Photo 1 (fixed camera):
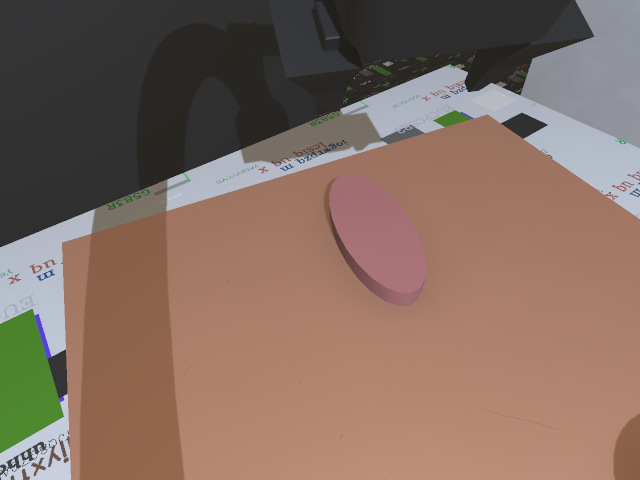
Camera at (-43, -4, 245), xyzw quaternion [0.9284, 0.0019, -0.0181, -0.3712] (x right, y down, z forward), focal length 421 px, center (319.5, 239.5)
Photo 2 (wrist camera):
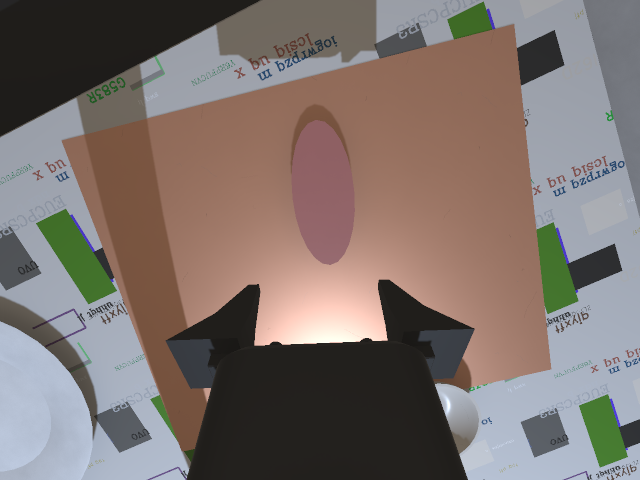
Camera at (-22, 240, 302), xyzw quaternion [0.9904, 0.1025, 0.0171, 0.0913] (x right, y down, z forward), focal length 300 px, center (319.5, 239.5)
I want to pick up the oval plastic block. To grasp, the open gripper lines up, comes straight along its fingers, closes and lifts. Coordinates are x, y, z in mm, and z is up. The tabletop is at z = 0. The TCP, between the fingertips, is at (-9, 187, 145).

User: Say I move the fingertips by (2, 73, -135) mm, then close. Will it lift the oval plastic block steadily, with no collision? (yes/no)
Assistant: no
